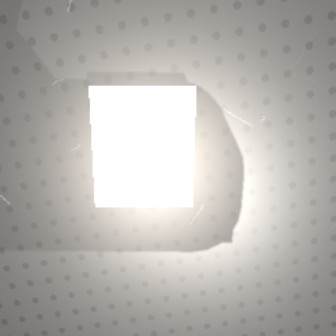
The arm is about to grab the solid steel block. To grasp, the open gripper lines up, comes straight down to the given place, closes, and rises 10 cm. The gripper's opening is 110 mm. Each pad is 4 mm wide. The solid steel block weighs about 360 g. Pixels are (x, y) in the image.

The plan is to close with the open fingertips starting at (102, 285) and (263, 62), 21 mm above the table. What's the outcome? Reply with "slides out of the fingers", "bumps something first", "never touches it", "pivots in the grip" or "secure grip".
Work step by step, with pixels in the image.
Way in: clear.
The fingers overlap it by 5 mm from their tips.
They meet a corner or a slope.
That's too steep for friction to hold.
Answer: slides out of the fingers
